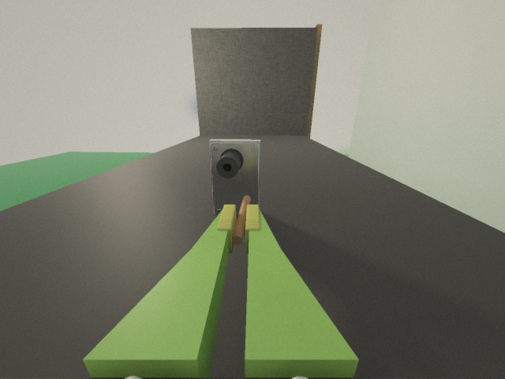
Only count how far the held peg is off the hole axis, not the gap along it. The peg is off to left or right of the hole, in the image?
Right
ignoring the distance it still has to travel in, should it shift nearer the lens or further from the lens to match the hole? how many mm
nearer the lens, 14 mm
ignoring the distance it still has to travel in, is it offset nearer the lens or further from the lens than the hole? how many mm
further from the lens, 14 mm
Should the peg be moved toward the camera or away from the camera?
toward the camera
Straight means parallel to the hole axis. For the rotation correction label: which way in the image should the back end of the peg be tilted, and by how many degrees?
Right, 2°
